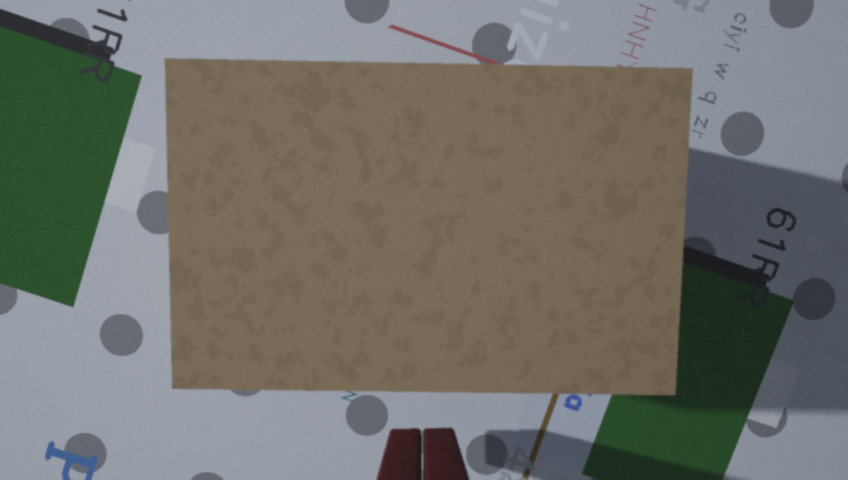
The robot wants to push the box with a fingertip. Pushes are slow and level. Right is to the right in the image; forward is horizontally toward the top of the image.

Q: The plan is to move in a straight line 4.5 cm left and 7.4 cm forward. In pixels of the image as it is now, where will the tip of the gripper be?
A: (254, 182)

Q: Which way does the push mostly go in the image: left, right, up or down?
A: up

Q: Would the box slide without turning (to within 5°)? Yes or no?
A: No

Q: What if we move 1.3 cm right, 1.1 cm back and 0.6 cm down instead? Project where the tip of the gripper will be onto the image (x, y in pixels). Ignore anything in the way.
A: (465, 472)

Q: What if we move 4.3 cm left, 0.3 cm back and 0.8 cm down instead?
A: (274, 445)
